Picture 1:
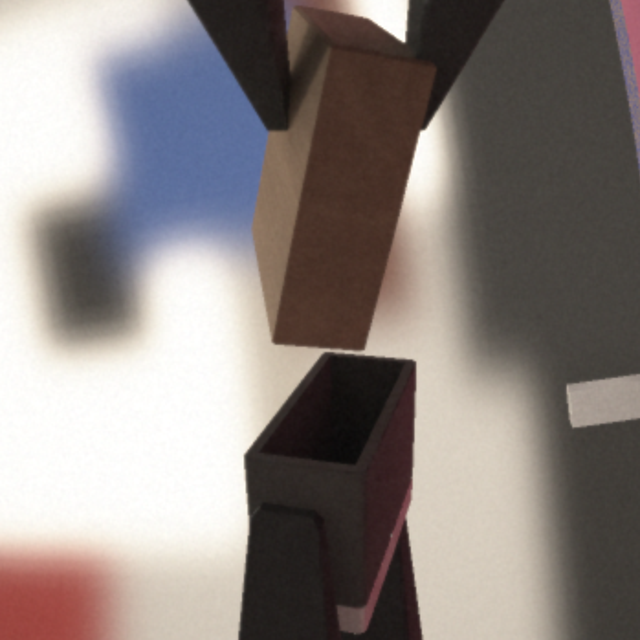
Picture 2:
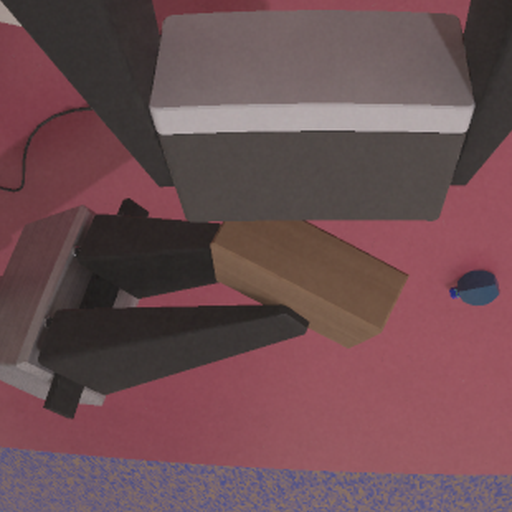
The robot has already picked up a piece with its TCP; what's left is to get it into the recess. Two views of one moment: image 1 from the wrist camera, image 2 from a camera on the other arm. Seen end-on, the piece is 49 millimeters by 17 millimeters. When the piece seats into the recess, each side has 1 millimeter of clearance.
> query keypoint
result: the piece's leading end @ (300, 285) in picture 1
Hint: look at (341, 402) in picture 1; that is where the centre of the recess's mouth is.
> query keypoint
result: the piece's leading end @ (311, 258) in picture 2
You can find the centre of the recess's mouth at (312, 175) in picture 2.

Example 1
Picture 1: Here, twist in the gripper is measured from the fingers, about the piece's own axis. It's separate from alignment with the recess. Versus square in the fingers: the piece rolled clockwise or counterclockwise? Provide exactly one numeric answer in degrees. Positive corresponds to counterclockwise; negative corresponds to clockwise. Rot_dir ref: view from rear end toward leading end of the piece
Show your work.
Across its leading end, its midline runs from (262, 281) to (336, 288)
Square in the fingers, that would run from (263, 278) to (337, 292)
So it's rolled about 11° counterclockwise
=> 11

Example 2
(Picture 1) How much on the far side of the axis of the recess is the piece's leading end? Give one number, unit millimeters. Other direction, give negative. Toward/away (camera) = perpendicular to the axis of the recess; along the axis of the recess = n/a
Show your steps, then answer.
Picture 1: leading end at (300, 285), recess at (341, 402)
Picture 2: leading end at (311, 258), recess at (312, 175)
Let g be the gap along the axis, d the offset away from picture 1's camera, and s the offset to the right in picture 1
s ≈ -8.2 mm
In picture 1 it looks 24.1 mm out along the axis: 0.9 g + 0.43 d + 0.01 s = 24.1
In picture 2 it looks -0.3 mm across the axis (right is positive): 0.96 d + 0.29 s = -0.3
Solving: g = 25.8 mm, d = 2.2 mm
=> 2.2

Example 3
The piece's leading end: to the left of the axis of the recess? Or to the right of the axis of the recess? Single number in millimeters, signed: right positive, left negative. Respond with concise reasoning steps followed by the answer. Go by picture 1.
Leading end at (300, 285), recess at (341, 402)
Gap along the axis ≈ 25.8 mm
Pushed straight in, it lands at (303, 398)
Its miss has a component of 37.7 px left
Scale that way ≈ 4.62 px/mm
Offset = 37.7 / 4.62 = 8.2 mm
=> -8.2

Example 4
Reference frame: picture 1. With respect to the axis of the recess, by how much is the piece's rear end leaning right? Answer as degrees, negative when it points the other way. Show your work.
Leading end at (300, 285)
50 mm back along its center line: (351, 45)
If it were straight, that would be at (296, 38)
The difference has a component of 54.2 px right
At about 5.32 px/mm, that's 54.2 / 5.32 = 10.2 mm
Its rear end leans asin(10.2 / 50) = 12° that way, so its leading end points left
=> 12

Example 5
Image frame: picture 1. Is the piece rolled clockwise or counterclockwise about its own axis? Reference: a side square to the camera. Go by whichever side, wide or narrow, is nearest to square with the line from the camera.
Counterclockwise

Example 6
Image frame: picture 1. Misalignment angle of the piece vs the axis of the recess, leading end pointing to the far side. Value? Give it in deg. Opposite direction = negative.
10

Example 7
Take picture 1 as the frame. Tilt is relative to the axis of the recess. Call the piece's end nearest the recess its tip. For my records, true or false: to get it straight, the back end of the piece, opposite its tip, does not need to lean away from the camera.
False

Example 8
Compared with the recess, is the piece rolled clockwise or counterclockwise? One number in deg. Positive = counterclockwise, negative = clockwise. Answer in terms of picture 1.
26

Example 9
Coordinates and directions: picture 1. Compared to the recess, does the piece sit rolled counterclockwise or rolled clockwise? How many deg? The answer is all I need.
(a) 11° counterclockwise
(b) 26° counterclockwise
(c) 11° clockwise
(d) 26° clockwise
b
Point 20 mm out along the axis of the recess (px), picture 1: (340, 314)
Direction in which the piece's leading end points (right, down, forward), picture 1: [-0.21, 0.86, 0.46]
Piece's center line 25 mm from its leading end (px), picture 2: (302, 276)
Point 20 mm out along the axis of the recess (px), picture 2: (312, 218)
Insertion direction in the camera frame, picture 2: [0.00, -0.35, -0.94]
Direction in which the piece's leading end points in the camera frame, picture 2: [0.11, -0.11, -0.99]
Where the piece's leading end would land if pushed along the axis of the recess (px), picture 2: (310, 206)
